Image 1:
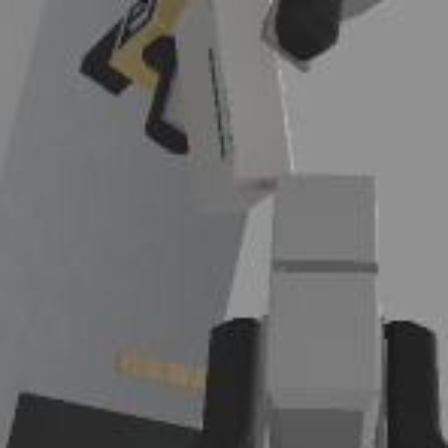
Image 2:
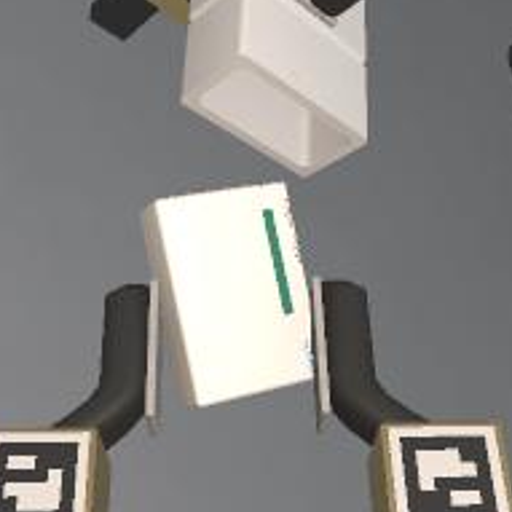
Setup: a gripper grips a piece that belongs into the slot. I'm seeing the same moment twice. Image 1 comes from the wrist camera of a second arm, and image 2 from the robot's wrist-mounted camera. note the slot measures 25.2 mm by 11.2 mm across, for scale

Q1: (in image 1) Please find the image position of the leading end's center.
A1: (243, 197)
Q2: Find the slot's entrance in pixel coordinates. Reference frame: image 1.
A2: (325, 235)
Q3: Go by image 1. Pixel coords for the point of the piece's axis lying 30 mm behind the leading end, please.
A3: (220, 17)
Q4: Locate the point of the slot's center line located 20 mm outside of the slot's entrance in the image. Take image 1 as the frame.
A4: (326, 140)
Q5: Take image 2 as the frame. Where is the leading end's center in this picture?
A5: (211, 195)
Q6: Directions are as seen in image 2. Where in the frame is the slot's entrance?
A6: (276, 121)
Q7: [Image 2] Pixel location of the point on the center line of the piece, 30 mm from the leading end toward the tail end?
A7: (248, 370)
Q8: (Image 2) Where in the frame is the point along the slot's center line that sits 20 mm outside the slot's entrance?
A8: (272, 226)
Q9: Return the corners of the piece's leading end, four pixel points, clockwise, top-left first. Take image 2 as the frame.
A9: (140, 210), (156, 199), (282, 180), (260, 192)
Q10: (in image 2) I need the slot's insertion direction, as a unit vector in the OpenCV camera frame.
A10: [0.06, -0.90, 0.43]
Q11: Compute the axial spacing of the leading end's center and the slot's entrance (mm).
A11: 8.6 mm
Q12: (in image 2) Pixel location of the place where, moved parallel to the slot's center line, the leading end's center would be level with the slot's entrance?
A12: (214, 153)
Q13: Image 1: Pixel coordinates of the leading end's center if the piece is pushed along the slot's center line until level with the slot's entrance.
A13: (240, 239)
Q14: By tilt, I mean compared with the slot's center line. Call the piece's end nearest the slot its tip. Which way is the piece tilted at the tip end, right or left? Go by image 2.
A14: Left
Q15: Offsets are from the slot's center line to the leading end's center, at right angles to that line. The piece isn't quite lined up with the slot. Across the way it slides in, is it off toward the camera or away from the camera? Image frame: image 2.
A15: away
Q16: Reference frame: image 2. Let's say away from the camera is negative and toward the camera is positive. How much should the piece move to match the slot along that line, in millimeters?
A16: +9.4 mm
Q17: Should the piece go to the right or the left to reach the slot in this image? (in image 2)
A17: The right
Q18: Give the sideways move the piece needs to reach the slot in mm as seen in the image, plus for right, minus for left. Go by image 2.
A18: +9.9 mm
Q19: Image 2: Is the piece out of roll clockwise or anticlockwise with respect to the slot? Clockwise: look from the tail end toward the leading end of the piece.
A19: Anticlockwise
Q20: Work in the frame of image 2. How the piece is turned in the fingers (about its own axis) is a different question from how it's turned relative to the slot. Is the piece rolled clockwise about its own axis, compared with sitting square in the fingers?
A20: Yes
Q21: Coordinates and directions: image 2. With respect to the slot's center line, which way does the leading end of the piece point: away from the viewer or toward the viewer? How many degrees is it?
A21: Toward, 26°
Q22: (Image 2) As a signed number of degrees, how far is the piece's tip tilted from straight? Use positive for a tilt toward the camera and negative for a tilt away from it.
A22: +26°
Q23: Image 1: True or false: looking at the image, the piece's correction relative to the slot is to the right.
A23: True
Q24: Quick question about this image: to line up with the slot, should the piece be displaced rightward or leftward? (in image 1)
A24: It should be displaced rightward.
